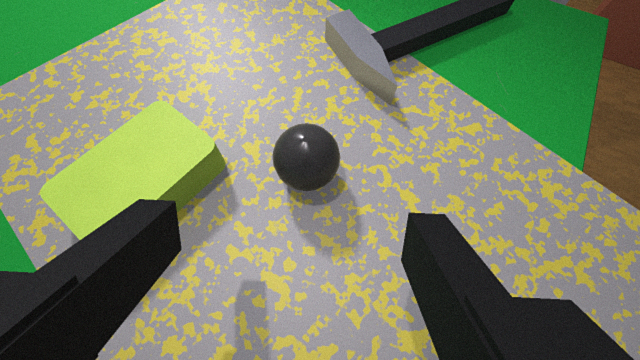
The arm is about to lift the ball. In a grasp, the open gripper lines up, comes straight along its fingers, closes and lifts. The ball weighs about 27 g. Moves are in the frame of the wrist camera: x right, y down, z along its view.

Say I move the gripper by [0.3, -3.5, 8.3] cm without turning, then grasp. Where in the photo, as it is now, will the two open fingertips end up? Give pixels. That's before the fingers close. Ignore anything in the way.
[242, 152] and [372, 158]

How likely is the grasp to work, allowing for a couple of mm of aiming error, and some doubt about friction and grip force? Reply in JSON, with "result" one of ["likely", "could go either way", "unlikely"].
{"result": "likely"}
